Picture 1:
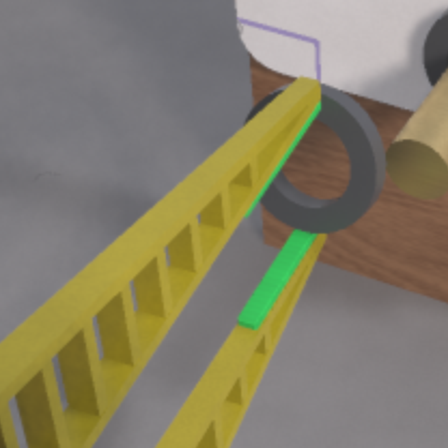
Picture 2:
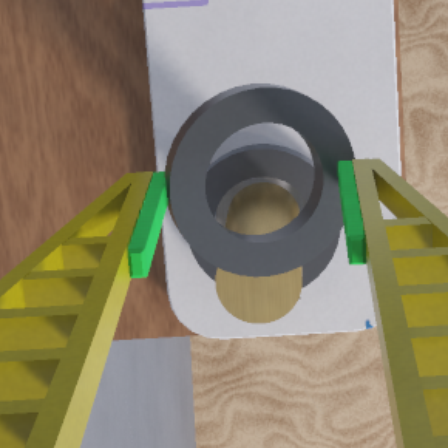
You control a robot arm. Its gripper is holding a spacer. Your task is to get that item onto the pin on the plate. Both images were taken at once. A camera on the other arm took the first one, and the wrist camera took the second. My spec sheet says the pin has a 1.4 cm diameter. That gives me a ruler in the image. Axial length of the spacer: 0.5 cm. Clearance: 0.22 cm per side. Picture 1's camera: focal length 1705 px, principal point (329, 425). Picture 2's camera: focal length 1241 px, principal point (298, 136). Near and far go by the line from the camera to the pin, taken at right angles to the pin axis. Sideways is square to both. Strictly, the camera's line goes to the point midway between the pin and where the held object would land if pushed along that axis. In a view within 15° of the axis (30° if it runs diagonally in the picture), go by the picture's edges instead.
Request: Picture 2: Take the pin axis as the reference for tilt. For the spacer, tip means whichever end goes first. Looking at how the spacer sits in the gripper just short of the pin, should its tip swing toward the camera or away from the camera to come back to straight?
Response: Its tip should swing 3° toward the camera.
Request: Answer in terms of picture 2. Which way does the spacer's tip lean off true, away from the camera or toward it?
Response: Away
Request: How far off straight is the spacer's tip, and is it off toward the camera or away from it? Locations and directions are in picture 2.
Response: 3°, away from the camera
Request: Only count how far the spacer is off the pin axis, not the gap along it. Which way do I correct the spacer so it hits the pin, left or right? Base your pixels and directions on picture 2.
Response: right
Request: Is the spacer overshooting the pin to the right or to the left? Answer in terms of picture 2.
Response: left
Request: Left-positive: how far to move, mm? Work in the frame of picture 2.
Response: -1.8 mm
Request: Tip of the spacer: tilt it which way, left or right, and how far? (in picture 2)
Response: 16° to the right
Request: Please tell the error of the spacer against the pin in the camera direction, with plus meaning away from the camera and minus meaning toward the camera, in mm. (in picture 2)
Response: -18.7 mm
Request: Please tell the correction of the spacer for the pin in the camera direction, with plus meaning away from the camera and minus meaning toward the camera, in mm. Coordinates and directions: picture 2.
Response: +18.7 mm
